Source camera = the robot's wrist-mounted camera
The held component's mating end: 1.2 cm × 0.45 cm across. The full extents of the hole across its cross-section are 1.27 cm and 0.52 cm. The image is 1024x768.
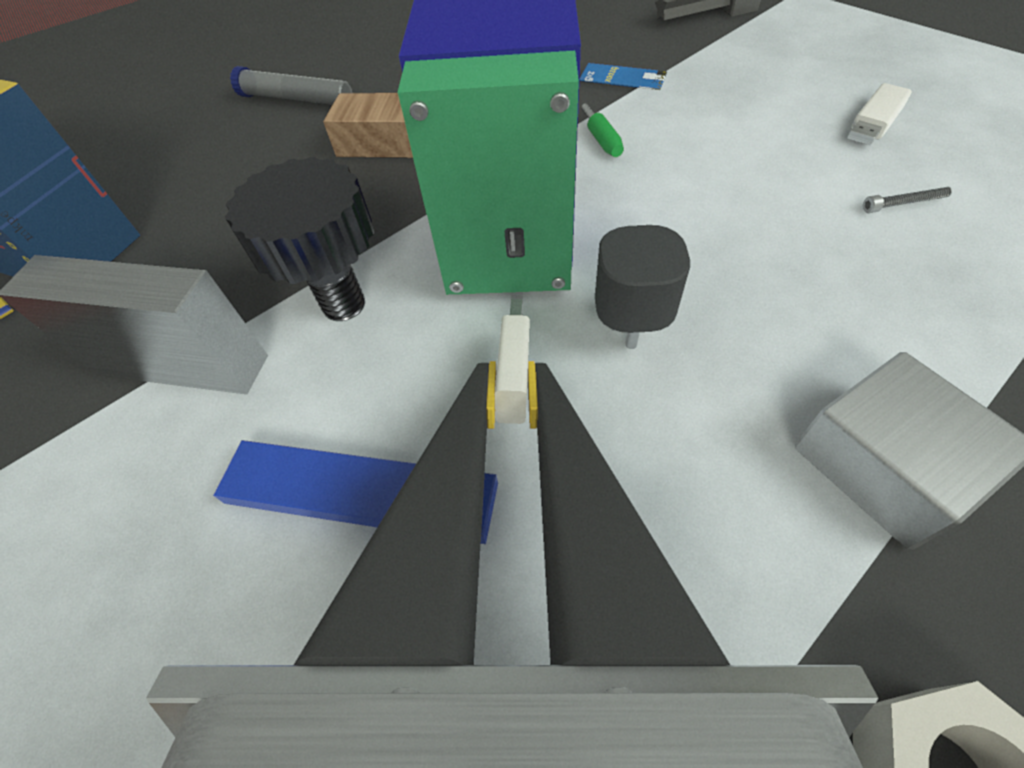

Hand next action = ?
Tilt the held component's back end 9° farther from the camera, pivoting on its tip. Turn it 4° counterclockwise, as seen from its back end. Shift the held component 1.0 mm left and 12.2 mm closer to the camera. Then guide it straight in.

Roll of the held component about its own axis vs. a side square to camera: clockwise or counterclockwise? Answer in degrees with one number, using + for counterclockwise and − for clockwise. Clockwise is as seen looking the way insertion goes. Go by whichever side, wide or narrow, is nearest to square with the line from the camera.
2
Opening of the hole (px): (514, 243)
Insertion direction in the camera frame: [0.01, -0.83, 0.56]
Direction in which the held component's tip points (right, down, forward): [0.05, -0.72, 0.69]
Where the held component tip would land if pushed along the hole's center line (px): (517, 266)
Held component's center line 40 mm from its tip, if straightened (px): (515, 398)
